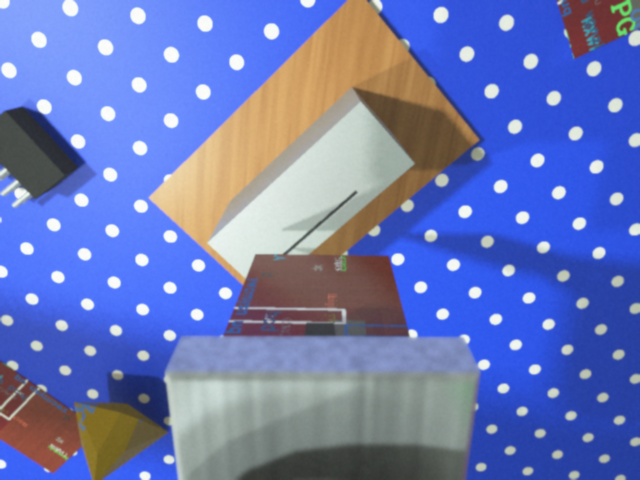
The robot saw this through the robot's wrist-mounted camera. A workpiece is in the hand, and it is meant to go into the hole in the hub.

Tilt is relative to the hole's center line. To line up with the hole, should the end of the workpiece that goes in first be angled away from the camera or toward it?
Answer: toward
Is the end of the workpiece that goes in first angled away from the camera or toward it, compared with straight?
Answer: away
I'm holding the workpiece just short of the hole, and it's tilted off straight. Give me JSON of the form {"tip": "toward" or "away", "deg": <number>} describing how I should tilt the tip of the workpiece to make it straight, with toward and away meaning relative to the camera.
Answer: {"tip": "toward", "deg": 2}
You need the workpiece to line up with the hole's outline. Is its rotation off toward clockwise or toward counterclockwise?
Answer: It's off toward clockwise.
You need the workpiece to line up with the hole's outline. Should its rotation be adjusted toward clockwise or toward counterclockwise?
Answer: It should be adjusted toward counterclockwise.
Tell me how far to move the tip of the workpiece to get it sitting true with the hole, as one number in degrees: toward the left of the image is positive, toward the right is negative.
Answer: 2°
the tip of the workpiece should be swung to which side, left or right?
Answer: left
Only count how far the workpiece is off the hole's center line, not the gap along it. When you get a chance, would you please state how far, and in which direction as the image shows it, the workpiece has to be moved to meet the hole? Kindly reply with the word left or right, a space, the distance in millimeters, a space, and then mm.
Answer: left 5 mm
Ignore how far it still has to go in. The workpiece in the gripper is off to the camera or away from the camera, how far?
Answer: Away from the camera, 2 mm.
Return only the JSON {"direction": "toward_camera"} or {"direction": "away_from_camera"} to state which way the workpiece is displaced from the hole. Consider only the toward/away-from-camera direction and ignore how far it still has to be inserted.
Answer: {"direction": "away_from_camera"}
